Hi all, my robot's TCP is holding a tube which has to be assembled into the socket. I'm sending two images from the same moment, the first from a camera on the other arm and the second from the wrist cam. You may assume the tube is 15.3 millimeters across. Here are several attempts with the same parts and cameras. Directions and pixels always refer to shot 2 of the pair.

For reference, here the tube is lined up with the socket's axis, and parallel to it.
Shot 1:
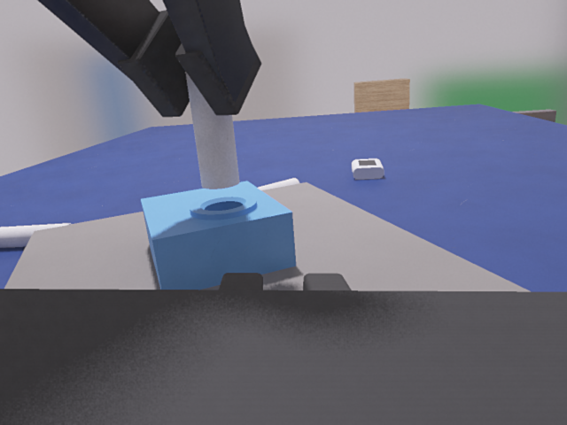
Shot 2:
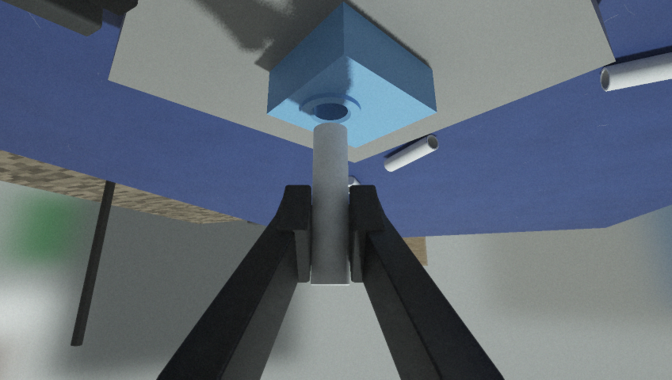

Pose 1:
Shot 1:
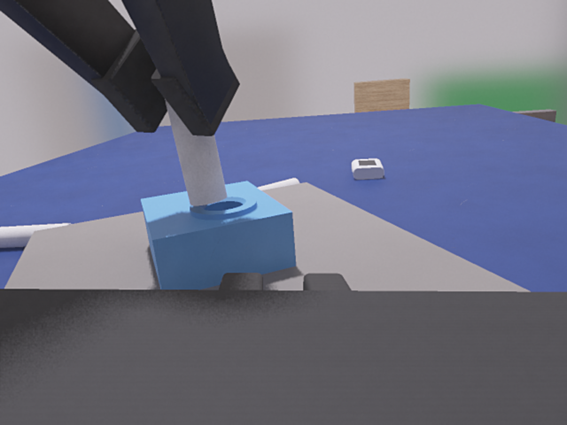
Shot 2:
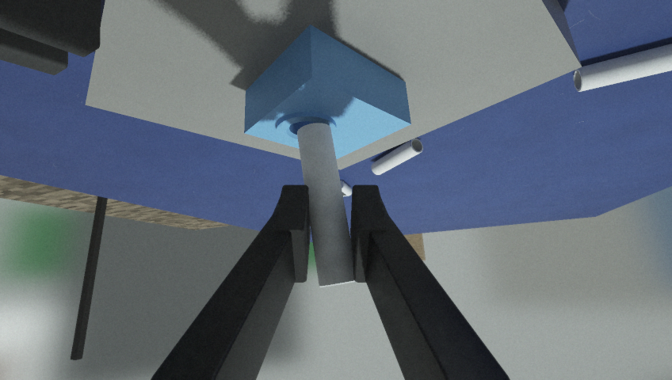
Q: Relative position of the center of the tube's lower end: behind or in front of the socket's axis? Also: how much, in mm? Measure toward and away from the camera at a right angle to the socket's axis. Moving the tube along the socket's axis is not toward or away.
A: In front, 4.8 mm
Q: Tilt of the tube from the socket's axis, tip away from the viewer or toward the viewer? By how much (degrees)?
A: 0°

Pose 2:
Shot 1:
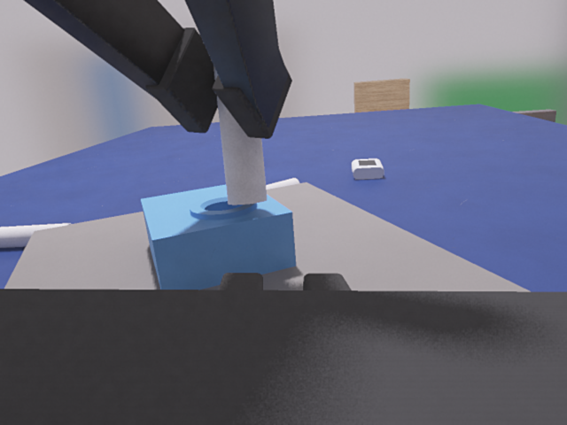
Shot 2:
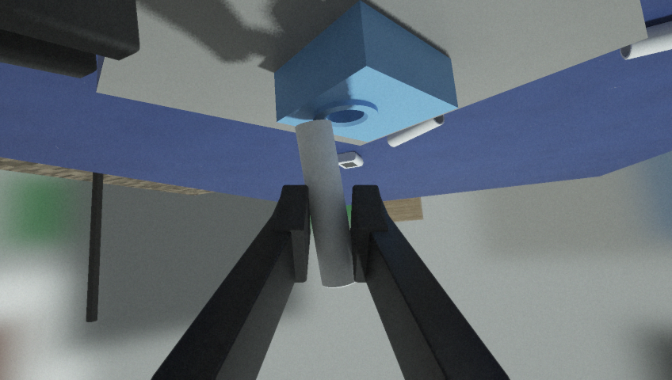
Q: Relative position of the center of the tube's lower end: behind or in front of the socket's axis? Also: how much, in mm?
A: In front, 3.2 mm
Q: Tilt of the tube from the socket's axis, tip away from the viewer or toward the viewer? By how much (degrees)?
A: Toward, 9°

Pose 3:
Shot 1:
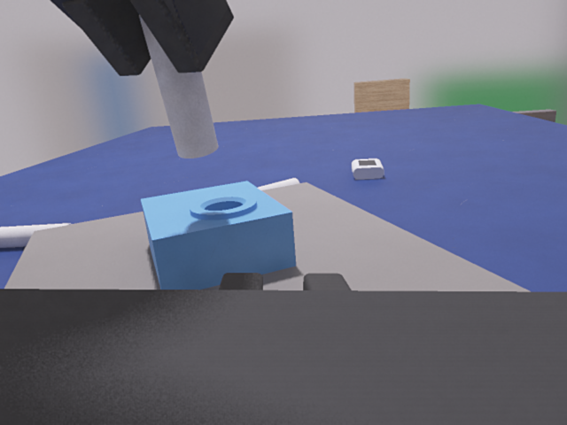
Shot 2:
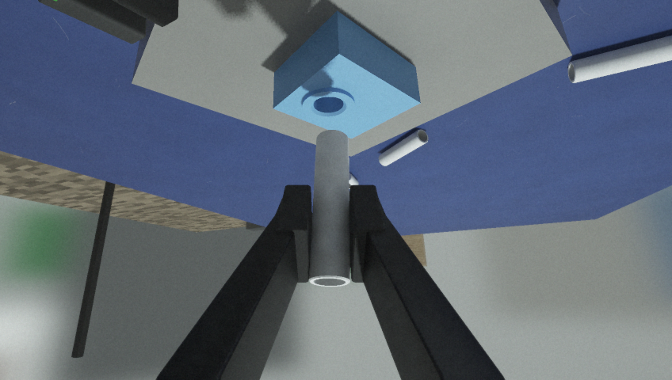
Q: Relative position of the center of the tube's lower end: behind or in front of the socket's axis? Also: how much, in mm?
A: In front, 9.6 mm
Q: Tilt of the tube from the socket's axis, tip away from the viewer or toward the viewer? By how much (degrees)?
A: Away, 13°

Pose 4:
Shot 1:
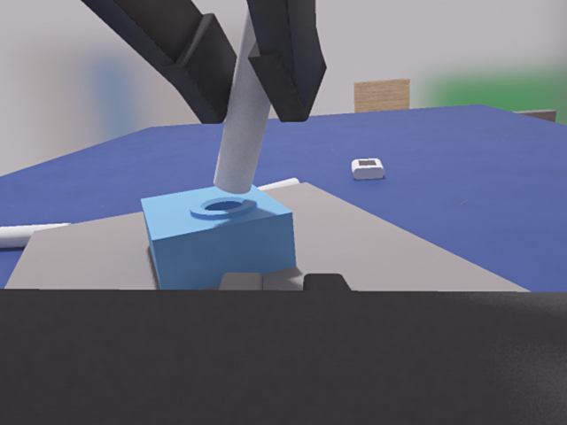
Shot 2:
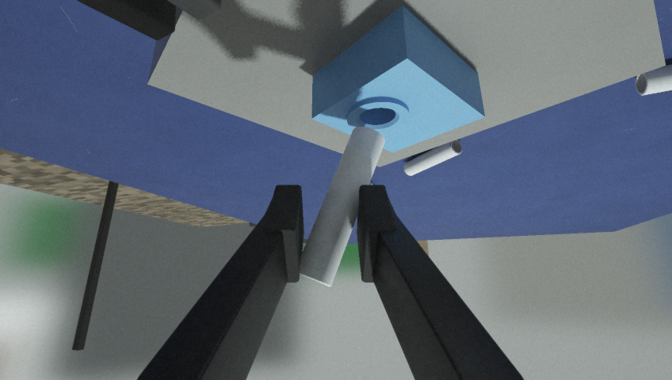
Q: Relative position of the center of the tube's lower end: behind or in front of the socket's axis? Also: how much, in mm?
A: Behind, 1.5 mm
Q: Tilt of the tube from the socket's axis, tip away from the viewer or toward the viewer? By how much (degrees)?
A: Away, 4°

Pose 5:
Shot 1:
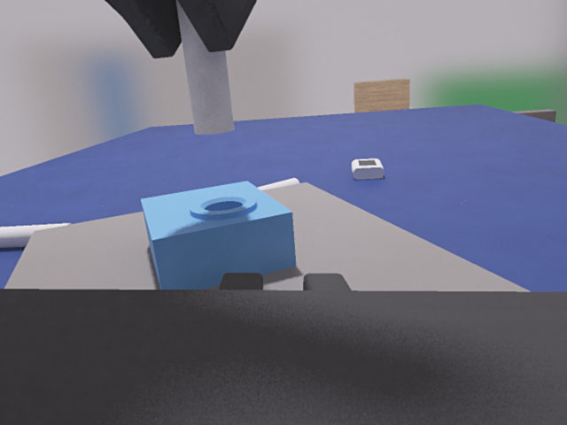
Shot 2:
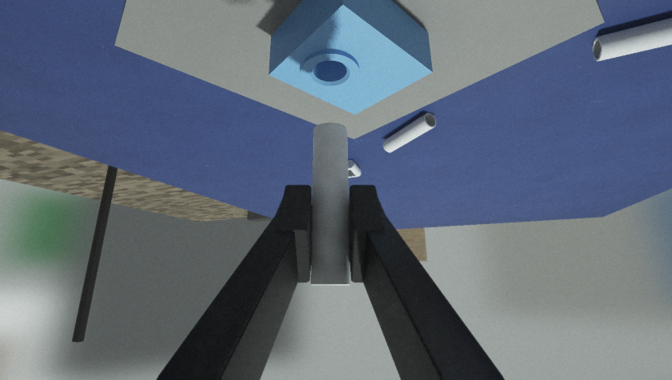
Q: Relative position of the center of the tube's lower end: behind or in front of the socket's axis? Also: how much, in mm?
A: Behind, 0.3 mm
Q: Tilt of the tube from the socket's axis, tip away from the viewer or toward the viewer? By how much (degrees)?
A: 0°
